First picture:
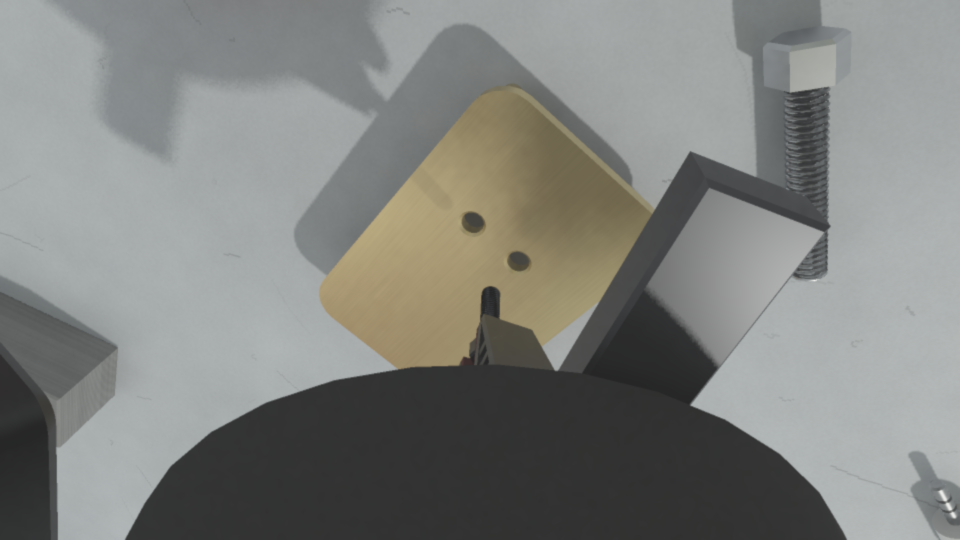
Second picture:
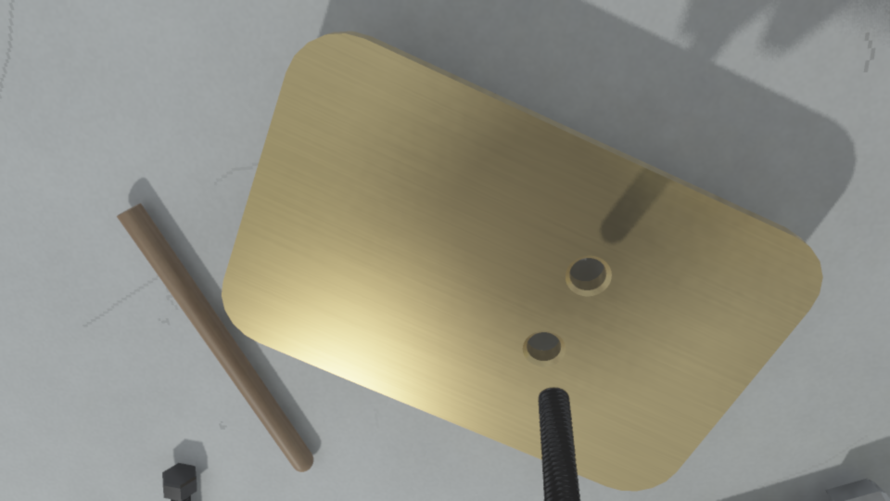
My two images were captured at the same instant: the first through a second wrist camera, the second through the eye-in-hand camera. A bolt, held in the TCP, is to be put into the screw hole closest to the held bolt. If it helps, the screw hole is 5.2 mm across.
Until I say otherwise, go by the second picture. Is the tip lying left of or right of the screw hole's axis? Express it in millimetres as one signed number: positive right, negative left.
0.8

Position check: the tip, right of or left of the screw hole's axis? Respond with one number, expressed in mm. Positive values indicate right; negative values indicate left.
0.8

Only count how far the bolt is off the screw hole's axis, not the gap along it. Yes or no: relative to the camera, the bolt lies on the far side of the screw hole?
No

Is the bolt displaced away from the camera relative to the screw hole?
No

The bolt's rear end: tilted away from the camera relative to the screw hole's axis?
yes

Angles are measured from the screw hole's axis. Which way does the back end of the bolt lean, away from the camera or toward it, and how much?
Away from the camera, 12 degrees.
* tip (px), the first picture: (490, 293)
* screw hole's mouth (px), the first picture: (517, 263)
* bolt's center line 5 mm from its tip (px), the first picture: (490, 307)
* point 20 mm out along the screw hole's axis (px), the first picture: (498, 312)
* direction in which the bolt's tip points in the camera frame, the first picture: [0.04, -0.55, 0.84]
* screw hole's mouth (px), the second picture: (544, 349)
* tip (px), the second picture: (553, 396)
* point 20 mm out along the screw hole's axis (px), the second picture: (550, 440)
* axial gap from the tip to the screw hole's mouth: 15.3 mm
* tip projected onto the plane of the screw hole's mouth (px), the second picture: (547, 332)
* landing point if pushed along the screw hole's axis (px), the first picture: (505, 257)

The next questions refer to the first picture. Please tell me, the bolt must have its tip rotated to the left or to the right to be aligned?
To the right.
